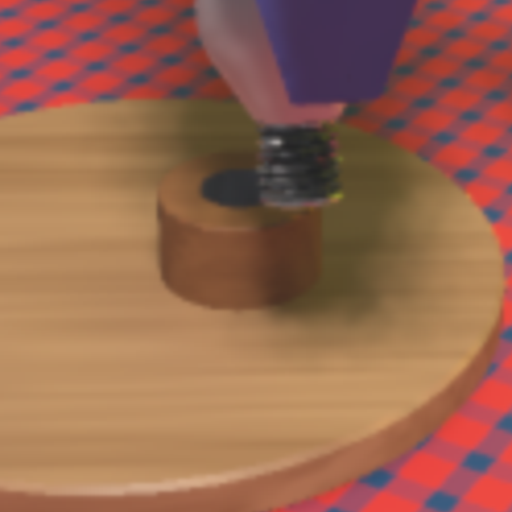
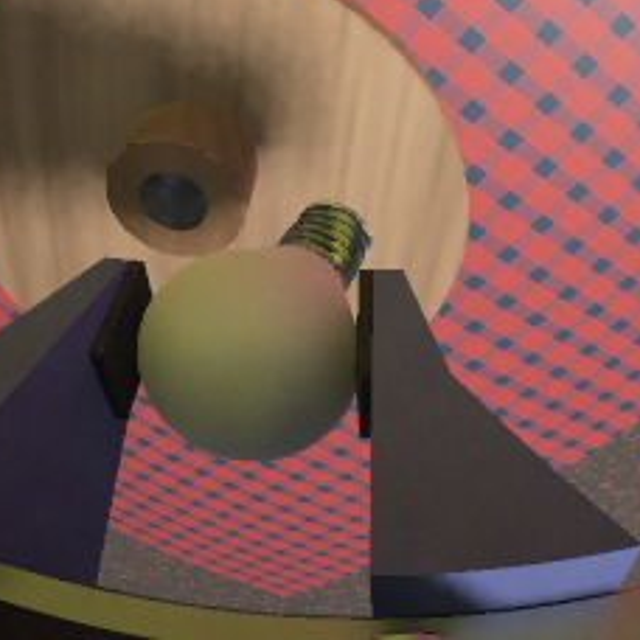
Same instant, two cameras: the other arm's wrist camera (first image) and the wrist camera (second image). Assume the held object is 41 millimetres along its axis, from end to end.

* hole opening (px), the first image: (240, 187)
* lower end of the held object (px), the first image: (301, 200)
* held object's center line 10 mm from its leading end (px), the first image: (297, 131)
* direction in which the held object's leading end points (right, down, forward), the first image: [0.04, 0.99, 0.12]
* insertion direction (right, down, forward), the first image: [-0.04, 0.90, 0.43]
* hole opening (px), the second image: (172, 202)
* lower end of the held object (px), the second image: (336, 231)
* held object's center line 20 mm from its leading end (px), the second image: (277, 316)
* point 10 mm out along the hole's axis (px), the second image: (157, 235)
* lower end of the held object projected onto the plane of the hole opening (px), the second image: (340, 181)
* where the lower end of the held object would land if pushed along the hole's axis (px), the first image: (302, 283)

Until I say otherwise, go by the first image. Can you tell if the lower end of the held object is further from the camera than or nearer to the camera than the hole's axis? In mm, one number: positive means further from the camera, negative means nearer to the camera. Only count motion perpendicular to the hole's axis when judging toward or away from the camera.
-29.0

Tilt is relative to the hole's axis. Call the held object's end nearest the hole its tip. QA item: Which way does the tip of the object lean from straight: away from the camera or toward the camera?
The tip leans 19° toward the camera.

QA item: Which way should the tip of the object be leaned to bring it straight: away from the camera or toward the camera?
The tip should be leaned 19° away from the camera.

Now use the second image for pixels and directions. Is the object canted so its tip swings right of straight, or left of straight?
Right

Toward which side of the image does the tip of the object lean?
Right

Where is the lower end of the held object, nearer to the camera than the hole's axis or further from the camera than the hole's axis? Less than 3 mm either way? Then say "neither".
nearer
